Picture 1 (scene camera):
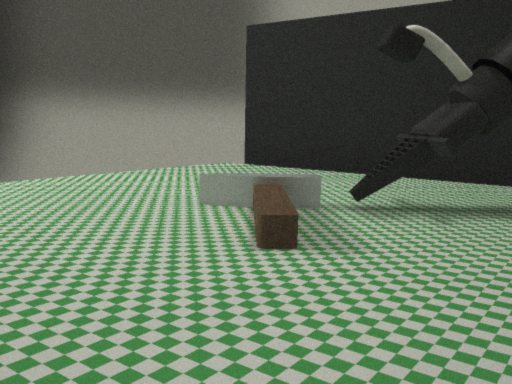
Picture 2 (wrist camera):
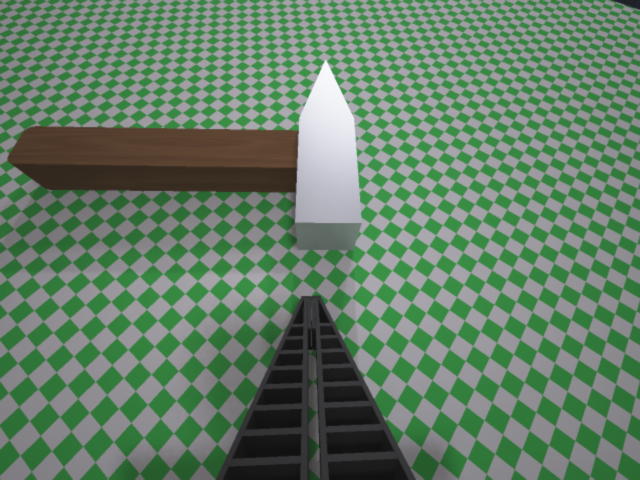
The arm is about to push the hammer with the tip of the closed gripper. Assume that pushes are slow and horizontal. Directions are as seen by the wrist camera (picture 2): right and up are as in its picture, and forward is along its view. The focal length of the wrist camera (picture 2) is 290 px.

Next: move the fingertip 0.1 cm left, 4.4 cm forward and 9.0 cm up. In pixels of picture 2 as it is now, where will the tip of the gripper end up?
[312, 149]

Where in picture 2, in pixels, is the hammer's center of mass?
[313, 163]

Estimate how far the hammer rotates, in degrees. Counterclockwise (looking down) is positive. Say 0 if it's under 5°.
0
